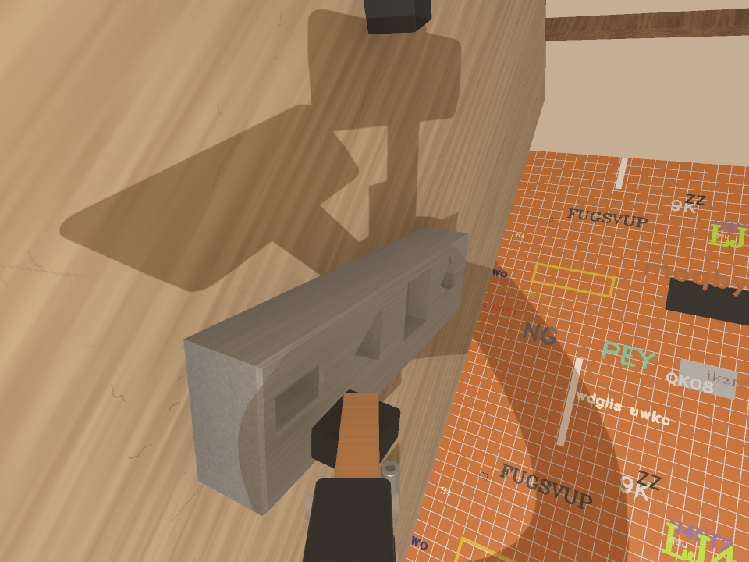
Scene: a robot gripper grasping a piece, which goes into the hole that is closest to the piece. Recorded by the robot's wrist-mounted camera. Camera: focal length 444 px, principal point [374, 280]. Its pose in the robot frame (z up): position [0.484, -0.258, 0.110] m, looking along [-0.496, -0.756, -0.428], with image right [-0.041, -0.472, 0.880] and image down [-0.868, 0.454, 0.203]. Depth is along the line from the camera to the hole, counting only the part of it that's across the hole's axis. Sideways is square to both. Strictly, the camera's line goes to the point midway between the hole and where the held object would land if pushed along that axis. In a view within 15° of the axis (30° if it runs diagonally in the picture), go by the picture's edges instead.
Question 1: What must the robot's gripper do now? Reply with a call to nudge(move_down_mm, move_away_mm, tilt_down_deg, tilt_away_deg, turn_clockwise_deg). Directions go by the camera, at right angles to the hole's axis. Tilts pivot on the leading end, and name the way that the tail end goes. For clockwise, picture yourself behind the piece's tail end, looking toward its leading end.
nudge(-3.6, -3.5, -1, -3, 3)
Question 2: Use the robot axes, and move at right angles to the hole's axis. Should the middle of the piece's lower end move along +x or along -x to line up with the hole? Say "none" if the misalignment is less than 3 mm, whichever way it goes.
+x
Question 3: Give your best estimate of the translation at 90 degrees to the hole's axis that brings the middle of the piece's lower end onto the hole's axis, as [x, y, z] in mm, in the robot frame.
[4.9, -0.8, 0.0]
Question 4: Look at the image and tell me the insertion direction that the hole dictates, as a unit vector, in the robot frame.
[0.00, 0.00, -1.00]
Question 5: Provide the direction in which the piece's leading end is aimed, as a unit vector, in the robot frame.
[0.05, 0.01, -1.00]
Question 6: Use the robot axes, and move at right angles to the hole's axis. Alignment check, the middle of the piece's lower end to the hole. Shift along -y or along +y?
-y
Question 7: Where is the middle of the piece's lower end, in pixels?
[329, 421]
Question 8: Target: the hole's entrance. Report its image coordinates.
[301, 397]
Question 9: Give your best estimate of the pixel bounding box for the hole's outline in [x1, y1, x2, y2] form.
[278, 365, 322, 433]
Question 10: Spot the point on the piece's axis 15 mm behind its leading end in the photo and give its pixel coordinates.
[369, 438]
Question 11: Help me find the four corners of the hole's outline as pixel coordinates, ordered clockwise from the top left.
[278, 399], [322, 365], [321, 396], [278, 433]
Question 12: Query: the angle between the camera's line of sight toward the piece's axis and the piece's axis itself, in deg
67.3 deg
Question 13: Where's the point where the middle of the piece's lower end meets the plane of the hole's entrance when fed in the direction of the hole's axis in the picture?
[302, 409]
